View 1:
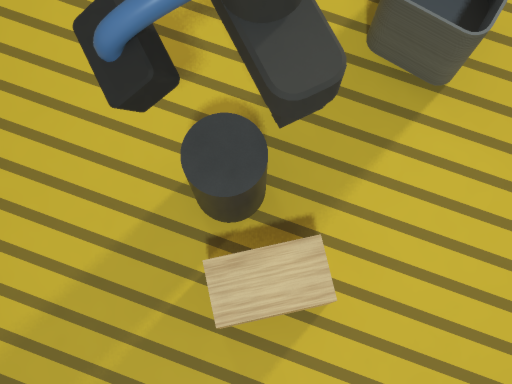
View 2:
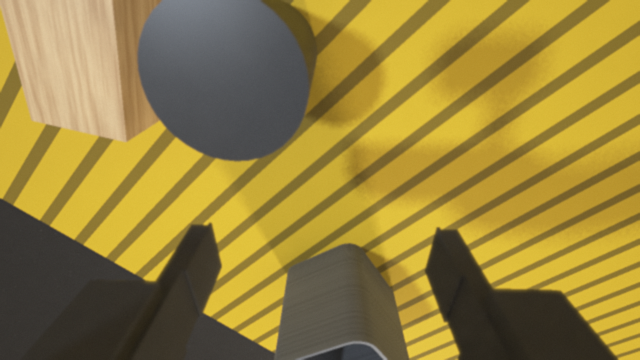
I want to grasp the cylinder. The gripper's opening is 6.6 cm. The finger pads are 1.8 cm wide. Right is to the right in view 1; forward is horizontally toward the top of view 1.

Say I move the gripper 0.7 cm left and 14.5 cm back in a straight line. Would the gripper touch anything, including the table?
No
